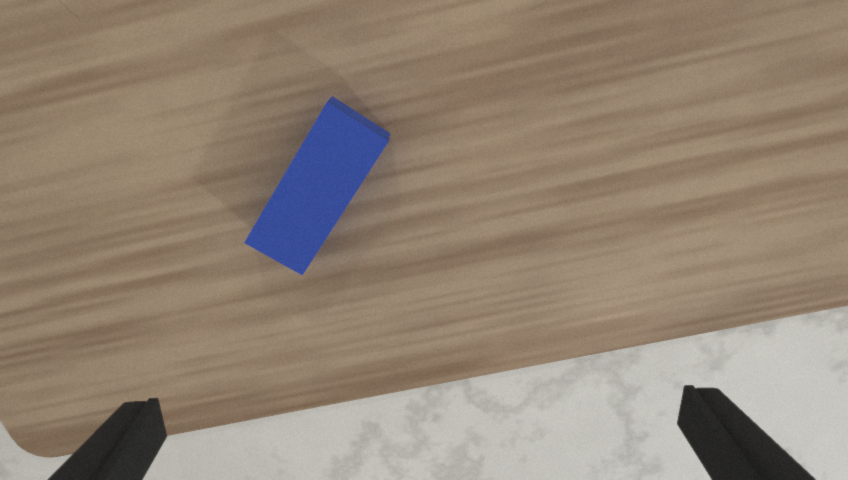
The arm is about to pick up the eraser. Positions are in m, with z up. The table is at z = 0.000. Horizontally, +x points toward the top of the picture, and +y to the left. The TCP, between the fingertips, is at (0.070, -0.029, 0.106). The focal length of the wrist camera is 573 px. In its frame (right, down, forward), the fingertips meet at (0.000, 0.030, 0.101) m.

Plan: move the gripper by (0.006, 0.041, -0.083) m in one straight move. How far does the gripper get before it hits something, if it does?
All the way

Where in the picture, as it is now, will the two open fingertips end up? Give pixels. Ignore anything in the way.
(135, 220) and (434, 214)
